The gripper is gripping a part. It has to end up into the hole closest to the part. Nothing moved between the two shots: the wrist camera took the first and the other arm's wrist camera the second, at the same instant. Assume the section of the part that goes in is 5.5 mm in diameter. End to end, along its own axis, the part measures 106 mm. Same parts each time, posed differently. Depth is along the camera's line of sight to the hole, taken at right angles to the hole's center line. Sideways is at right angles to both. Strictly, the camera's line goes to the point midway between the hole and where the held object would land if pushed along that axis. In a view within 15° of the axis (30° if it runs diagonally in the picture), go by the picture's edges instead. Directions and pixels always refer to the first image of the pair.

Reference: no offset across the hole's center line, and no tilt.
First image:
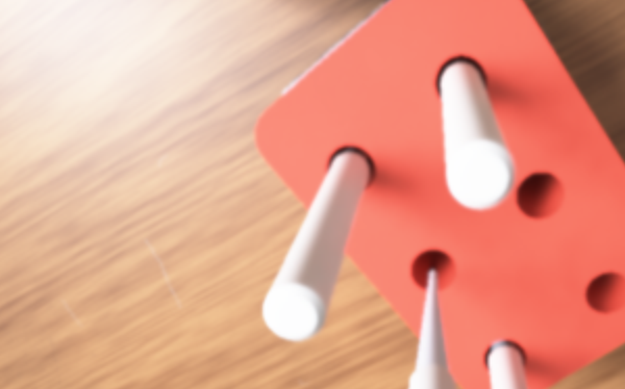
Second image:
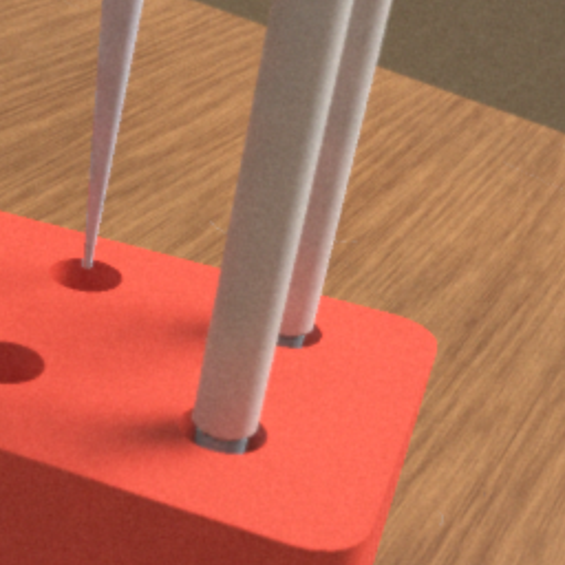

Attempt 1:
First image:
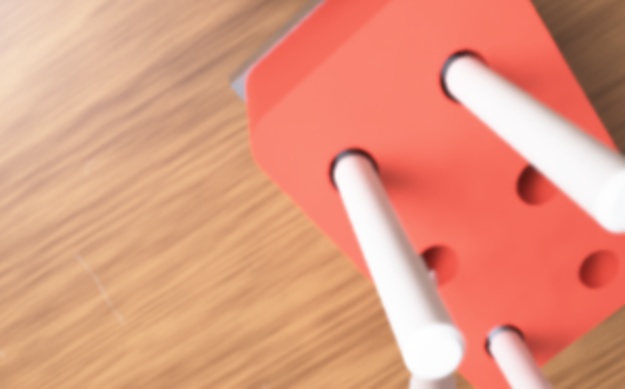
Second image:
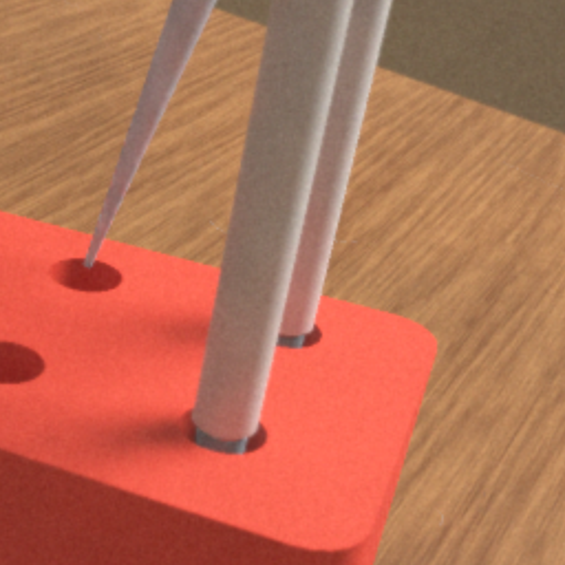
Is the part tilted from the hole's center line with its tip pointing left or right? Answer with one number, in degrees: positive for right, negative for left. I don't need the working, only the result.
+10.6
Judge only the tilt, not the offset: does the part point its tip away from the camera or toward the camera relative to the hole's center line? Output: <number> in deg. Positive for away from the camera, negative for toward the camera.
+9.6
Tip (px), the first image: x=433, y=272
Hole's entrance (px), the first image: x=436, y=266
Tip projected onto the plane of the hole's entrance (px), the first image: x=432, y=271
